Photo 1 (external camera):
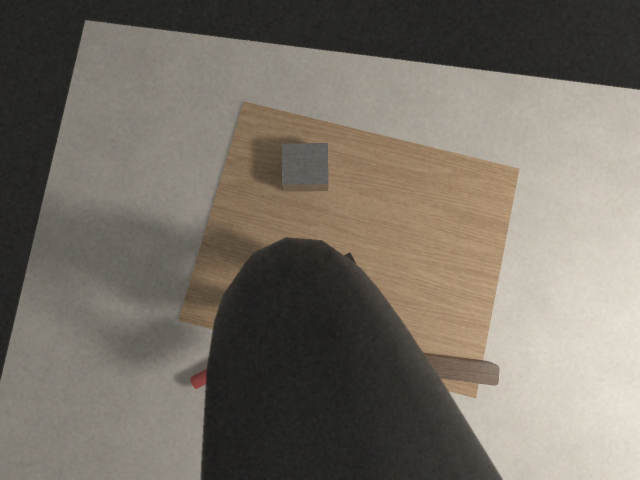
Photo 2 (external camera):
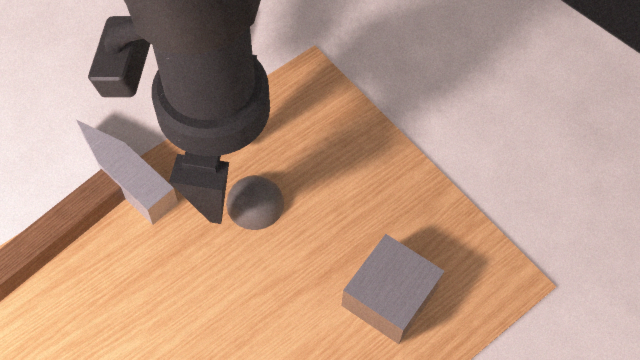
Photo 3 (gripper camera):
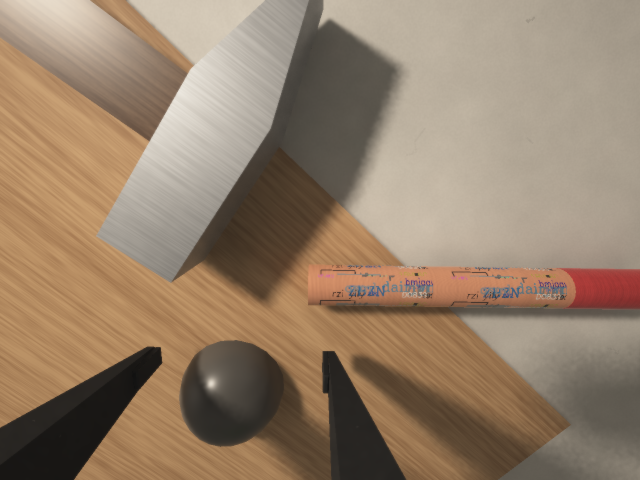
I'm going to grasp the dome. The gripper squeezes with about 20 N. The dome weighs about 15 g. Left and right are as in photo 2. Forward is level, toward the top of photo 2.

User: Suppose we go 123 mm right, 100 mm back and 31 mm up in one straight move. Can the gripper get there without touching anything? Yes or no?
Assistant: Yes
